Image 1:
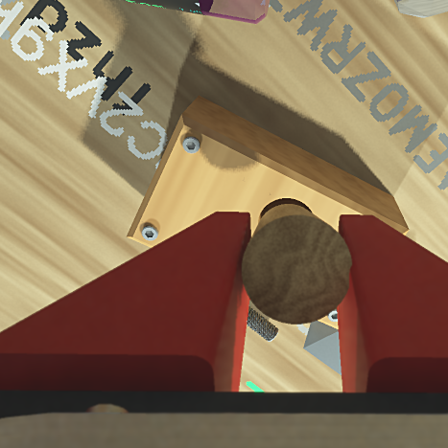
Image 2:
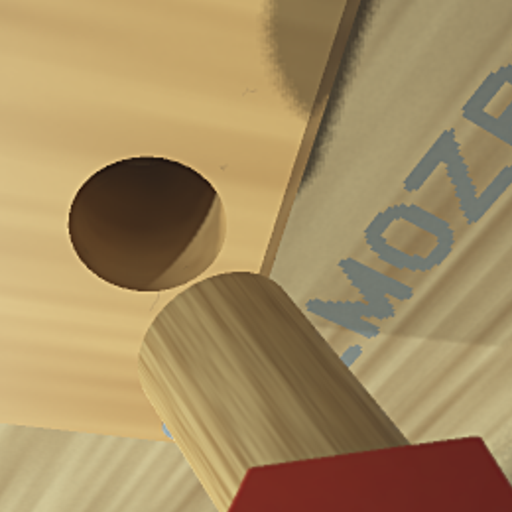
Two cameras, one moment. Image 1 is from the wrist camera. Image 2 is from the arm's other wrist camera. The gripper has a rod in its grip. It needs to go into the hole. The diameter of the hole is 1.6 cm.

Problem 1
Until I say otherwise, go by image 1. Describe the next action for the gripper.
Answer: Tilt the rod's tail end 20 degrees away from the camera, pivoting on its leading end. Shift the rod 1 mm left and 6 mm away from the camera. Then guide it straight in.
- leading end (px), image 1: [288, 236]
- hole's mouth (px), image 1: [286, 224]
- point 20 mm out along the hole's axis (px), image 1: [285, 258]
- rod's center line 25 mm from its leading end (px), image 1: [291, 247]
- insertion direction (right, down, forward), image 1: [-0.05, -0.40, 0.91]
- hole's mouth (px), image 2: [148, 228]
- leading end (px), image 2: [218, 347]
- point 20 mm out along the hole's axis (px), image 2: [156, 362]
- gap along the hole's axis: 19 mm
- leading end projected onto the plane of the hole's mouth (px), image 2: [203, 220]
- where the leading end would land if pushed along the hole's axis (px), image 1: [289, 205]
